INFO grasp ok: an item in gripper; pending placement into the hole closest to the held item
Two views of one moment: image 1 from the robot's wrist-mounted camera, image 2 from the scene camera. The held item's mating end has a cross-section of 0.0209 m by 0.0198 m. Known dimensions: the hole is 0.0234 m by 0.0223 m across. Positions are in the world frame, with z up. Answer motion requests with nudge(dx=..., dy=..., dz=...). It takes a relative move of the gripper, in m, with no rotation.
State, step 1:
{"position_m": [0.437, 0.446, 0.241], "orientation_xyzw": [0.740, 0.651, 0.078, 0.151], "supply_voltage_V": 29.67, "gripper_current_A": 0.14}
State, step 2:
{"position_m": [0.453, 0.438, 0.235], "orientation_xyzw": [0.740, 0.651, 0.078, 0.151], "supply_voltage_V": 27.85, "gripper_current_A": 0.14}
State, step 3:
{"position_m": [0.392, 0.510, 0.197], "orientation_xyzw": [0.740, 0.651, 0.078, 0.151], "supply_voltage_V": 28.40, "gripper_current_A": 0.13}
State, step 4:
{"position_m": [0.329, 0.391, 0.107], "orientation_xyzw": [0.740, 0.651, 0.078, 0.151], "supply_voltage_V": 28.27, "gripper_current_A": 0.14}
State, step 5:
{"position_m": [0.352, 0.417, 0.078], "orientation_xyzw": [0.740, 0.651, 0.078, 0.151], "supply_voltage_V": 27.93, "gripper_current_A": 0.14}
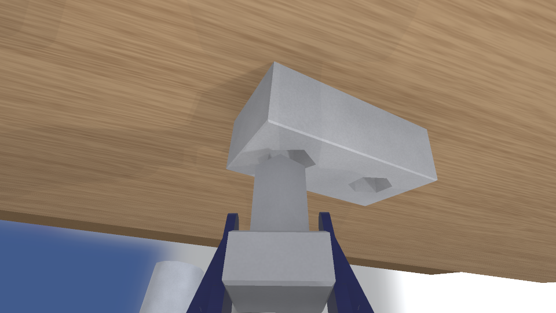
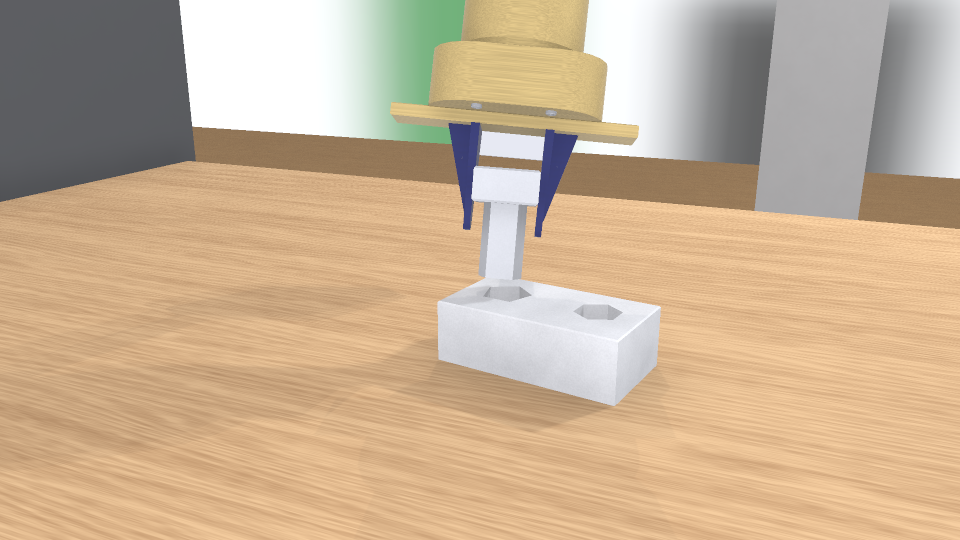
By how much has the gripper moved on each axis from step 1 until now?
[-0.085, -0.029, -0.163]
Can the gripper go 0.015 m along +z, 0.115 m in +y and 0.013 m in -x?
nudge(dx=-0.013, dy=0.115, dz=0.015)
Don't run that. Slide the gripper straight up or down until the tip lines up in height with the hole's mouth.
nudge(dx=0.000, dy=0.000, dz=-0.007)
